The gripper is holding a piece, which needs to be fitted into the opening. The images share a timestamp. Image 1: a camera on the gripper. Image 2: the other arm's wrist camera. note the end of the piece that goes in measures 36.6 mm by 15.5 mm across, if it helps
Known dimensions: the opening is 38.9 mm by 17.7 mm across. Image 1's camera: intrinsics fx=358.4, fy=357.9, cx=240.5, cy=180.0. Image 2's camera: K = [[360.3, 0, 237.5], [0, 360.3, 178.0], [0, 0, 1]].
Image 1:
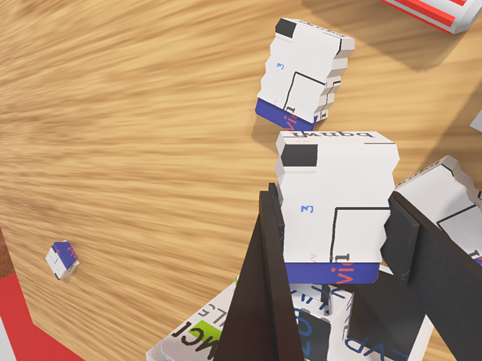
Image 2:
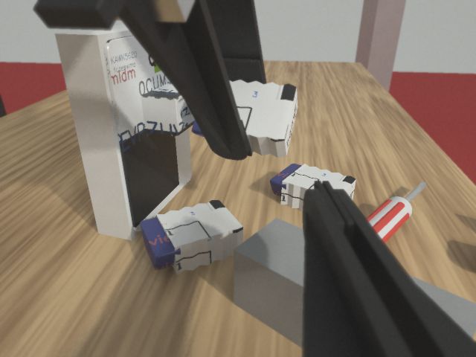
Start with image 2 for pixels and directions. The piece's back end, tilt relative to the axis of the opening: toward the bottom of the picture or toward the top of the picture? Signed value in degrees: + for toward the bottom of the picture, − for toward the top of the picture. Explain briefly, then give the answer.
Leading end at (203, 112)
50 mm back along its center line: (289, 121)
If it were straight, that would be at (289, 120)
The difference has a component of 0.8 px toward the bottom of the picture
At about 1.88 px/mm, that's 0.8 / 1.88 = 0.4 mm
Its back end leans asin(0.4 / 50) = 0° that way
Answer: 0

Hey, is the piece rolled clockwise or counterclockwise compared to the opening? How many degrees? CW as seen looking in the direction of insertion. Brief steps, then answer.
Across its leading end, its midline runs from (195, 137) to (212, 89)
Matched to the opening, that would run from (191, 121) to (214, 104)
So it's rolled about 37° counterclockwise
Answer: counterclockwise, 37 deg

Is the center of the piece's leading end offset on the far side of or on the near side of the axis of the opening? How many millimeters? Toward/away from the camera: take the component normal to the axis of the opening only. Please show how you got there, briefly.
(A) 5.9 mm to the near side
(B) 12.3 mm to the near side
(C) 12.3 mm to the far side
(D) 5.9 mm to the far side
Image 2: leading end at (203, 112), opening at (193, 107)
Image 1: leading end at (321, 271), opening at (293, 284)
Let g be the gap along the axis, d the offset away from image 2's camera, and s the offset downward in image 2
s ≈ 2.2 mm
In image 2 it looks 6.3 mm out along the axis: 0.91 g + 0.41 d = 6.3
In image 1 it looks 10.2 mm across the axis (right is positive): -0.7 d + 0.71 s = 10.2
Solving: g = 12.5 mm, d = -12.3 mm
Answer: B
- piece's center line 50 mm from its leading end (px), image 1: (333, 140)
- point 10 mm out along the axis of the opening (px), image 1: (294, 263)
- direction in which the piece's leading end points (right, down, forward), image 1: [0.00, 0.94, 0.35]
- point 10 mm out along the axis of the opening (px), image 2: (208, 109)
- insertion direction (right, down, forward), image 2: [-0.95, -0.14, 0.28]
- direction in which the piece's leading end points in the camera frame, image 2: [-0.95, -0.15, 0.27]
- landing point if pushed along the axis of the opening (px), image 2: (184, 110)
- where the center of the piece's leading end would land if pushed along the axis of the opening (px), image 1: (319, 298)
